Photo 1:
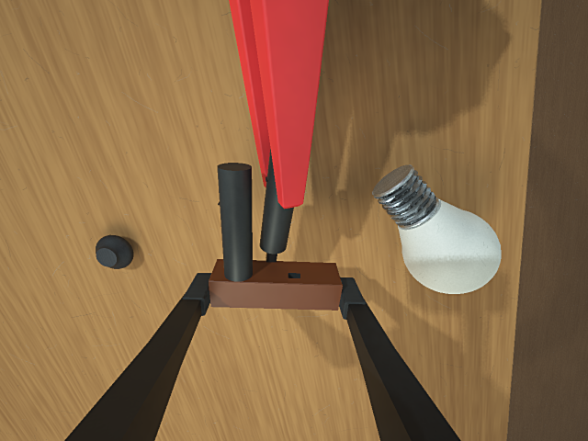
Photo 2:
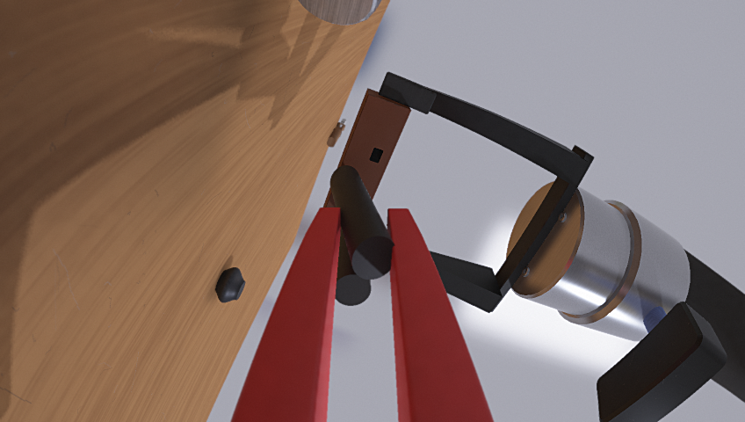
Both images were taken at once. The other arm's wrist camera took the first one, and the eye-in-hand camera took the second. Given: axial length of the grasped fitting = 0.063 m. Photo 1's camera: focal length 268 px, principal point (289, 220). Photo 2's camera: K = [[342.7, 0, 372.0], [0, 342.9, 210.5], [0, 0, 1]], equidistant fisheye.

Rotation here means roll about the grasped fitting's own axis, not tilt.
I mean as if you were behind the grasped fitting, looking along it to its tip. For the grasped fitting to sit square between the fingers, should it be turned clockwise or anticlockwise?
Anticlockwise
